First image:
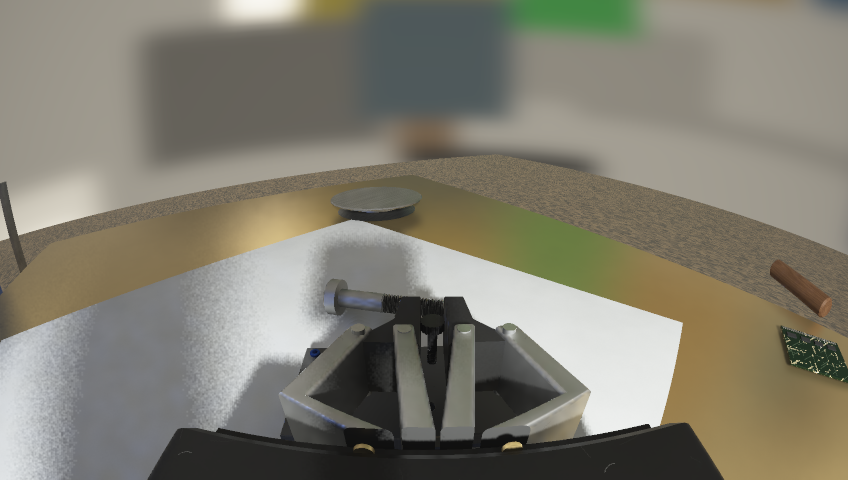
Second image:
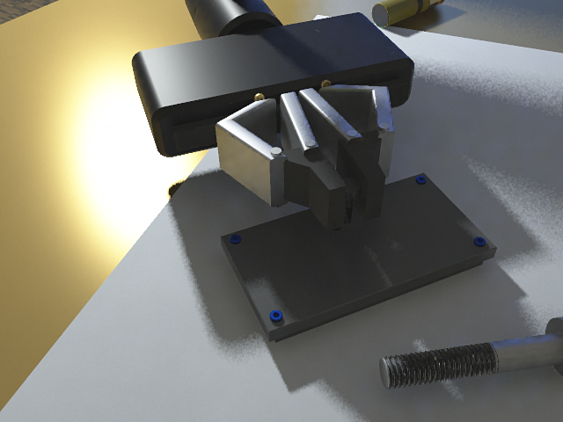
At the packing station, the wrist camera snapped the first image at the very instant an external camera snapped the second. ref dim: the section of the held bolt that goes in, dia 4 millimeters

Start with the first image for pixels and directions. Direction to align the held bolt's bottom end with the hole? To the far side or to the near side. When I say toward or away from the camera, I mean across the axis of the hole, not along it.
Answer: Near side
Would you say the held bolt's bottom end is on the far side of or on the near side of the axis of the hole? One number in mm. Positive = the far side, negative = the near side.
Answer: +12.1
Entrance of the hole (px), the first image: (429, 406)
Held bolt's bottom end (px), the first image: (431, 361)
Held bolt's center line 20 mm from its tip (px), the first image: (432, 322)
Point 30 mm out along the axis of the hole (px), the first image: (430, 351)
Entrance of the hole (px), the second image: (336, 226)
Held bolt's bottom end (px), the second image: (346, 221)
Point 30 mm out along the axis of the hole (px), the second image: (339, 176)
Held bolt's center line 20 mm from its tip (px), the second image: (349, 186)
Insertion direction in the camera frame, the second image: [0.02, 0.73, 0.68]
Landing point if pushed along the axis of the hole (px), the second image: (344, 244)
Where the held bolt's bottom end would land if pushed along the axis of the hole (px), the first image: (431, 386)
